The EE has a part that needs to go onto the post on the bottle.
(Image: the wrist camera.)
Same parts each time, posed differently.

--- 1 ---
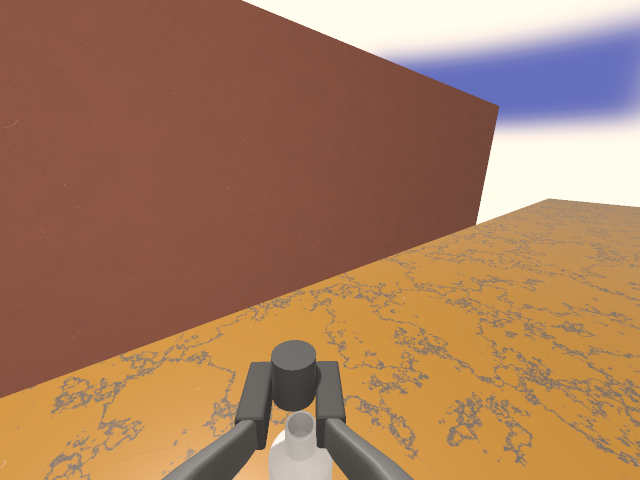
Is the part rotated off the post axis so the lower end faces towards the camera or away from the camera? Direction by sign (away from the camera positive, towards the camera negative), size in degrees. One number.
-2
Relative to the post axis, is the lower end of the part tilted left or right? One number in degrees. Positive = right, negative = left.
0

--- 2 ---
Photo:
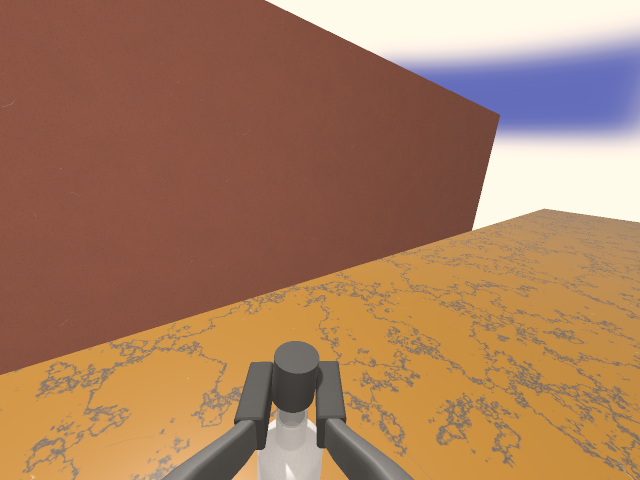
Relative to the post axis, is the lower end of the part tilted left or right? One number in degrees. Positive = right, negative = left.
-3

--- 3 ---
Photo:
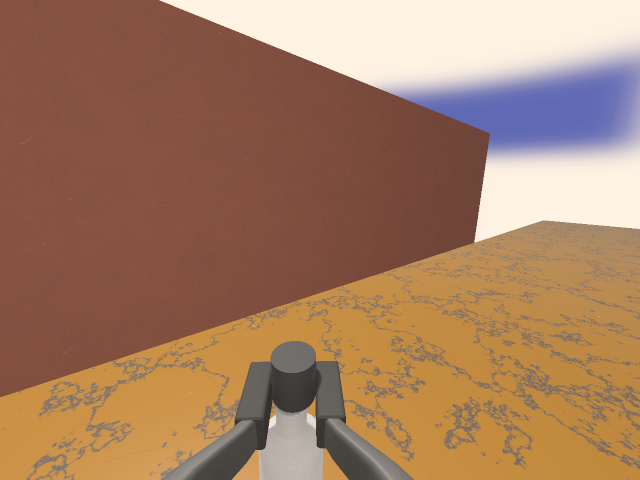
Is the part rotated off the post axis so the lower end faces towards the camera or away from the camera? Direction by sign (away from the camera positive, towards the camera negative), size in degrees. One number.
+5
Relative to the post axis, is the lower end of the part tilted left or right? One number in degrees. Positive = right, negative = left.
+1

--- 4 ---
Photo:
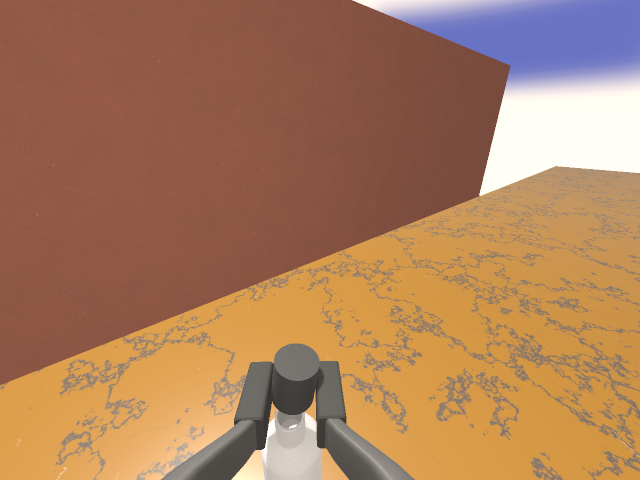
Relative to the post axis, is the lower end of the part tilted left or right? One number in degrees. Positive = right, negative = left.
-7

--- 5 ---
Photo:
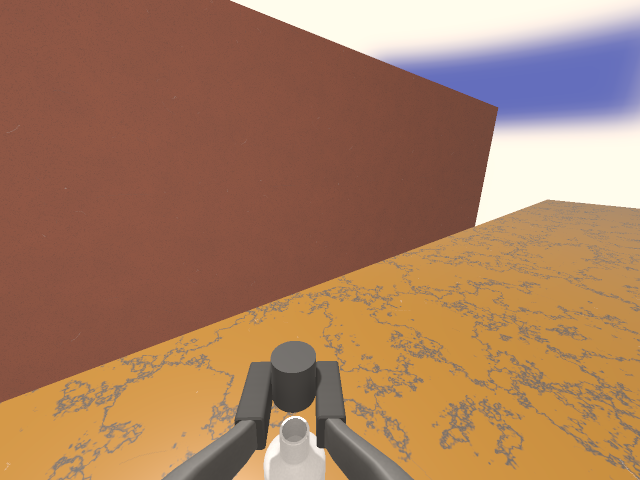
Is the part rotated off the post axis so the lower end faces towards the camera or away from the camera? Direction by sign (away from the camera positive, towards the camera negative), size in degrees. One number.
0
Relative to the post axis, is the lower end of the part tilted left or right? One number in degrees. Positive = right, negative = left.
0

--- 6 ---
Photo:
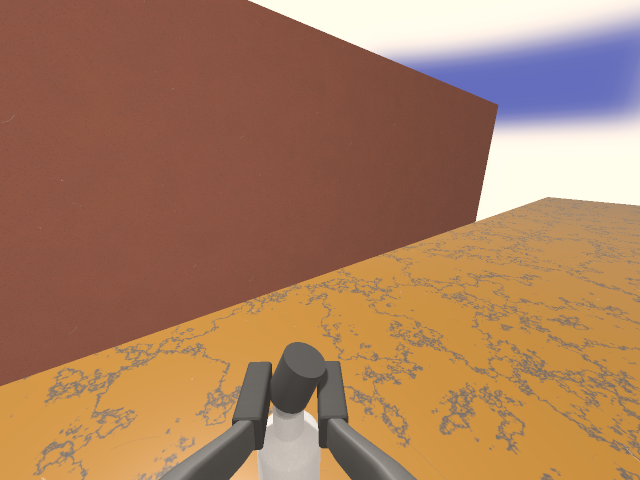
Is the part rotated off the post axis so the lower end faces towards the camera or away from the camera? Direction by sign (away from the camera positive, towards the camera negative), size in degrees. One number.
+4
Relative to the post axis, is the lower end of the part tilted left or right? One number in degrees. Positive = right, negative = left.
-21

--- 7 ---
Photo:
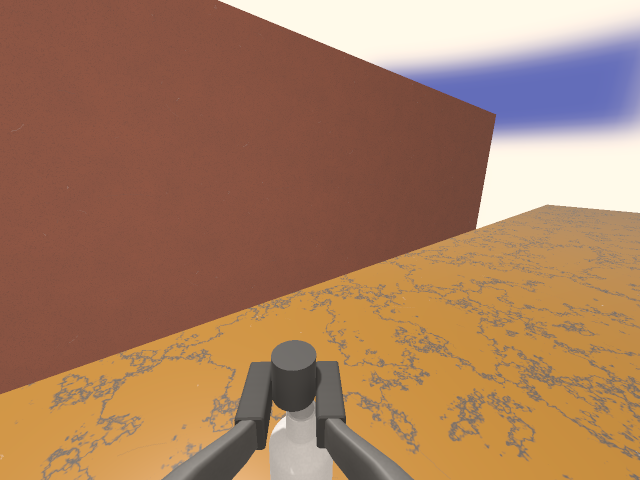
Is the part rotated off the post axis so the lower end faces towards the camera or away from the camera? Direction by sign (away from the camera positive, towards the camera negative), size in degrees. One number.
0
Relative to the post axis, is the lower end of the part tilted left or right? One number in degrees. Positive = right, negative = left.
0

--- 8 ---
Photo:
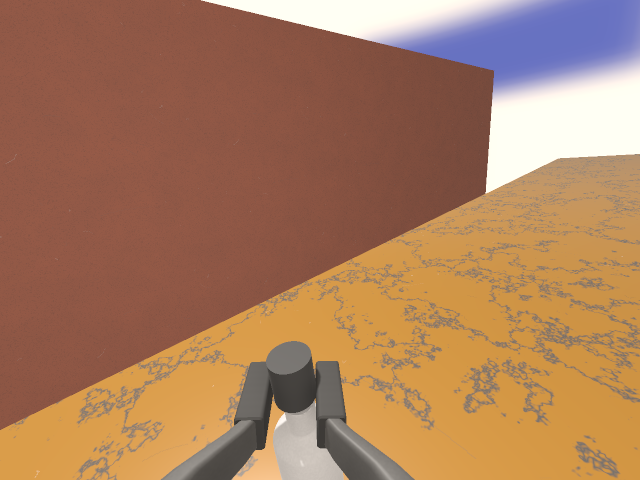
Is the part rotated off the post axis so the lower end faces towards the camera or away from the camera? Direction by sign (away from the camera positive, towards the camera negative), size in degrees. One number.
0
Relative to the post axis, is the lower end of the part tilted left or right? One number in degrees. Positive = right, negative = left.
0
